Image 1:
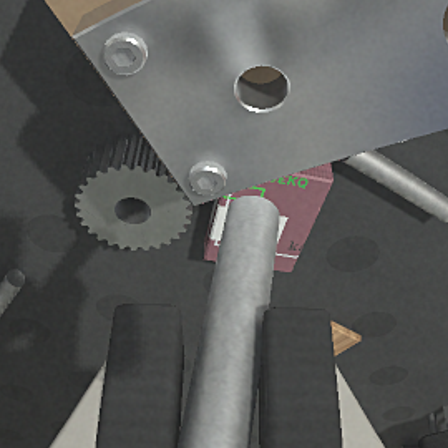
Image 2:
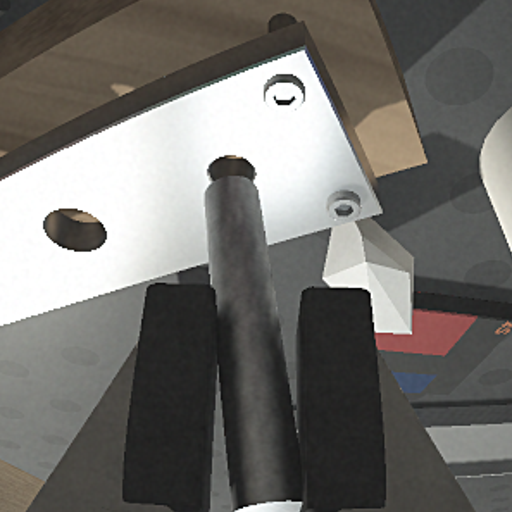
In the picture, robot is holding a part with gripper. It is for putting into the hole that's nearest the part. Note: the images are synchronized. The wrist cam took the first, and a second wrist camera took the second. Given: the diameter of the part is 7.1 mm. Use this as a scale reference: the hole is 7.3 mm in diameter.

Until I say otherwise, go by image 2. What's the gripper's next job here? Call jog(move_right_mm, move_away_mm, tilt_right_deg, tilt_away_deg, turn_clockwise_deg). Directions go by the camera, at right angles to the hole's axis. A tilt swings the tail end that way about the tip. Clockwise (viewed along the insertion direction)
jog(-0.2, 10.4, -8, 0, 0)
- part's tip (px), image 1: (253, 215)
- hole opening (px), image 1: (262, 89)
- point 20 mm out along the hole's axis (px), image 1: (267, 180)
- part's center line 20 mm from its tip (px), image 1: (231, 340)
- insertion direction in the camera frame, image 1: [0.01, -0.82, 0.58]
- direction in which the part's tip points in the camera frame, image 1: [0.14, -0.80, 0.58]
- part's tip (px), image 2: (231, 195)
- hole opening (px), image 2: (231, 173)
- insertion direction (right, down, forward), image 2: [0.01, -0.82, 0.57]
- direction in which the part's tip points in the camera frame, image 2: [-0.12, -0.82, 0.56]
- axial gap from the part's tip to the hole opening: 15 mm
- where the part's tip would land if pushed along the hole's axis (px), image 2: (236, 123)
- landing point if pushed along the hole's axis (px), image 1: (251, 146)
